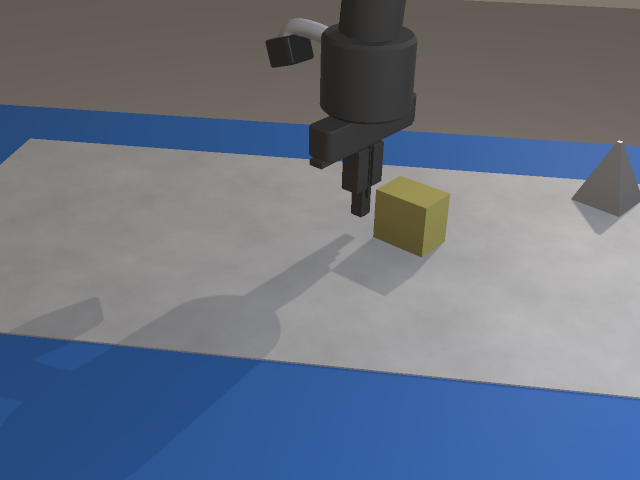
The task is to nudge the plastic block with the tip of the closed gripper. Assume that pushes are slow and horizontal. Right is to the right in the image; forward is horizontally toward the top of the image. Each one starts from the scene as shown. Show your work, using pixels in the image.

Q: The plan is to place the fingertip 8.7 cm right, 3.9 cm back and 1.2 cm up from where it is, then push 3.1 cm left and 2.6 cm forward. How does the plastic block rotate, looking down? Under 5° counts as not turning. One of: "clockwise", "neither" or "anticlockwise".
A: Center of mass: [410, 215]
Path: [468, 225] to [427, 210]
Looking along the push, its line passes 1.2 cm right of the center of mass.
Pushing on the right turns it counterclockwise.
Answer: anticlockwise

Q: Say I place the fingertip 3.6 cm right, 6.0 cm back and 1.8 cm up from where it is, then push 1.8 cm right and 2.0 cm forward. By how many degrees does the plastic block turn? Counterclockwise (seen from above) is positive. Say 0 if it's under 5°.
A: Center of mass: [410, 215]
Path: [410, 231] to [430, 219]
Looking along the push, its line passes 2.5 cm right of the center of mass.
Pushing on the right turns it counterclockwise.
Answer: 21

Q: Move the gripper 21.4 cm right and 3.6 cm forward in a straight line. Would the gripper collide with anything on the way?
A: Path of the gripper's tip: [360, 213] to [594, 198]
Height above the table: 1.5 cm to 1.5 cm
After 1.5 cm, a finger hits the plastic block at [398, 176].
Answer: Yes
